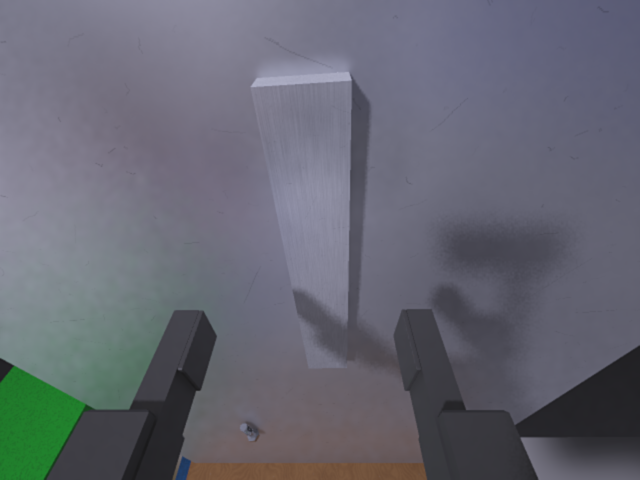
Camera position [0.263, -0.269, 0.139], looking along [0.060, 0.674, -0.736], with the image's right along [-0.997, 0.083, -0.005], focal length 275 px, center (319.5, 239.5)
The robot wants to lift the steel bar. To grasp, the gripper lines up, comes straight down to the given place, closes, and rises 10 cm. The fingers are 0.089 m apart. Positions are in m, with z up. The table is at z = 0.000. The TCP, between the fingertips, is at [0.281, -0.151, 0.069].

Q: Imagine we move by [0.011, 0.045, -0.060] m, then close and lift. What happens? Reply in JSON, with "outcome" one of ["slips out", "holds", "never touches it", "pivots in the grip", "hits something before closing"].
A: {"outcome": "holds"}

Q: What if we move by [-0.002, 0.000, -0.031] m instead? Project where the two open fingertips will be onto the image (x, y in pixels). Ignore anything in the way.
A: [231, 274] and [389, 273]

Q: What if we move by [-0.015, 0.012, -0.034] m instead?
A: [259, 282] and [409, 281]

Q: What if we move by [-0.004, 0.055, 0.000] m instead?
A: [248, 370] and [394, 370]

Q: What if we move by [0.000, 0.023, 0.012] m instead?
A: [219, 369] and [396, 368]
